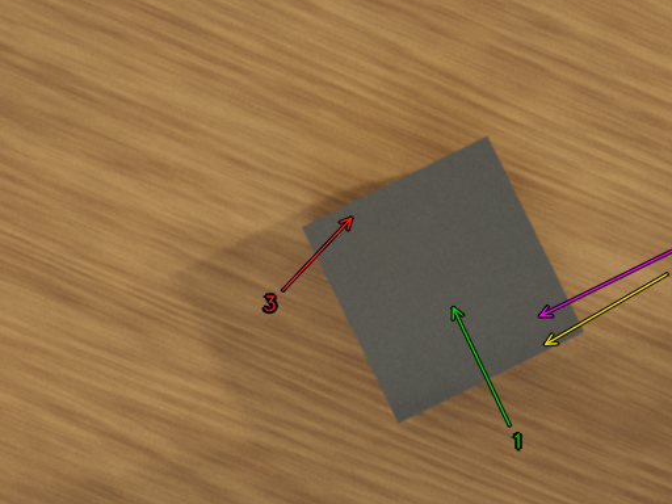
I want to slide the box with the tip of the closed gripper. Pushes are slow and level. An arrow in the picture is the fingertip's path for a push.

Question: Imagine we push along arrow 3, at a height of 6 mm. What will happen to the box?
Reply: It slides, and turns clockwise by about 20° (seen from above).
